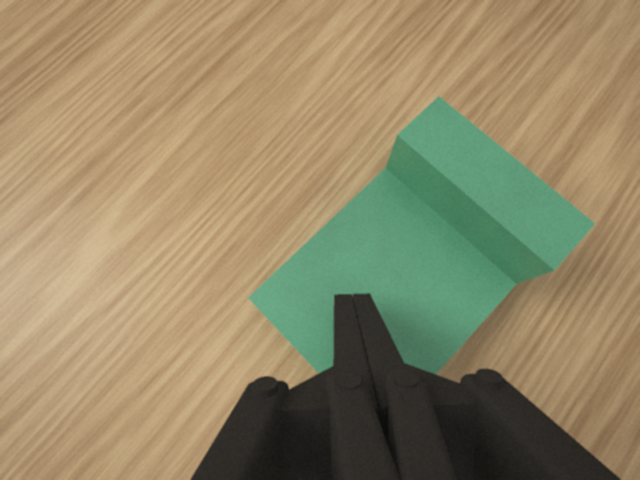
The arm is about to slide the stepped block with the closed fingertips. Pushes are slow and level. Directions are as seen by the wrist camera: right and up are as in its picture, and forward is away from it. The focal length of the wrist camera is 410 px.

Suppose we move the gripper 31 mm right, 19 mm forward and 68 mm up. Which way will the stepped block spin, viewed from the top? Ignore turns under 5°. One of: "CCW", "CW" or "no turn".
CW

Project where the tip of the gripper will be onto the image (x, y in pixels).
(435, 112)

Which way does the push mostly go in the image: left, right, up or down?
up

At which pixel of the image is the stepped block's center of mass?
(420, 251)

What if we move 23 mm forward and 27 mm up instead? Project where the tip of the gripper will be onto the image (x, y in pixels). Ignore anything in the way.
(347, 232)

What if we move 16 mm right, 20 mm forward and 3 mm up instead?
(394, 299)

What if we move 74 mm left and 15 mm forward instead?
(131, 310)

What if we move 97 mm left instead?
(30, 319)

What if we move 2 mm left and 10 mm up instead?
(345, 286)

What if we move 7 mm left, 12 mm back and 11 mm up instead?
(331, 286)
